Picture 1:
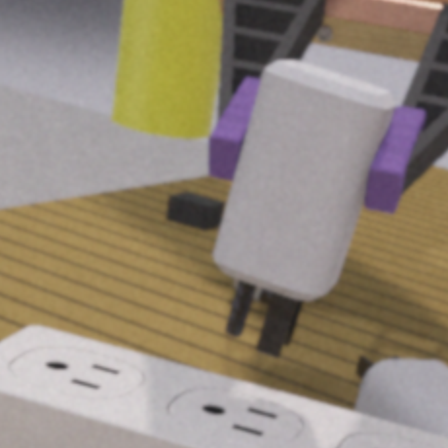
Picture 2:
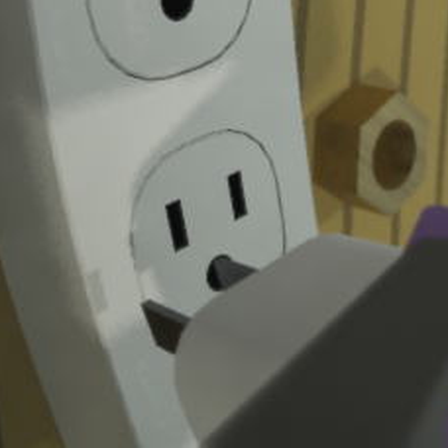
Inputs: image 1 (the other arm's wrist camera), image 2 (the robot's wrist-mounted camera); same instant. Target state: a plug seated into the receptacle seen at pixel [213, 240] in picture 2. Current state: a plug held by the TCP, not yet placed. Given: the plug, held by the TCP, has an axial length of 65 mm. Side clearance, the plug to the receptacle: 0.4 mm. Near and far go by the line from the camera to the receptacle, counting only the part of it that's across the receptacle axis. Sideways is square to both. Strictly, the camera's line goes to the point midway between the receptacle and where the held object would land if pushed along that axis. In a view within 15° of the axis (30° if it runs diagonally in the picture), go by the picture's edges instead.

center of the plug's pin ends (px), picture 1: (254, 341)
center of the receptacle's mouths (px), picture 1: (235, 415)
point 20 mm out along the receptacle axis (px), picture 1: (249, 340)
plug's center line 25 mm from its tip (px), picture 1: (282, 247)
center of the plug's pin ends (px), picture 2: (199, 332)
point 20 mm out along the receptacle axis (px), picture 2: (307, 275)
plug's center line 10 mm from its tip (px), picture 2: (245, 352)
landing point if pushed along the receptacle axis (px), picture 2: (137, 300)
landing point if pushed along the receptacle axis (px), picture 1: (244, 392)

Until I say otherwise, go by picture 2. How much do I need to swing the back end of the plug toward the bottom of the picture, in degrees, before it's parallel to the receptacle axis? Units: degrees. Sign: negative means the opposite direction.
2

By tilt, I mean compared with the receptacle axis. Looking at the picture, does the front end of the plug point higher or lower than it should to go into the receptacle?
lower

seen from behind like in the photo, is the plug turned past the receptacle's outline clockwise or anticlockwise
anticlockwise

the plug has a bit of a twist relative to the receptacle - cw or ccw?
ccw

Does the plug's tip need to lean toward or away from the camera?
It needs to lean toward the camera.

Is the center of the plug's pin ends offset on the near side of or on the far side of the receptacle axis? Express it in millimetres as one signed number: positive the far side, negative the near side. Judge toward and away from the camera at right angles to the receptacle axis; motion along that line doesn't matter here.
-10.0

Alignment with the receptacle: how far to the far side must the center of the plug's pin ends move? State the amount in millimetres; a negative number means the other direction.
10.0

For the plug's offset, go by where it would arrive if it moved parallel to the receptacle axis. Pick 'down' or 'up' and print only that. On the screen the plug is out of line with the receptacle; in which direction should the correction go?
up
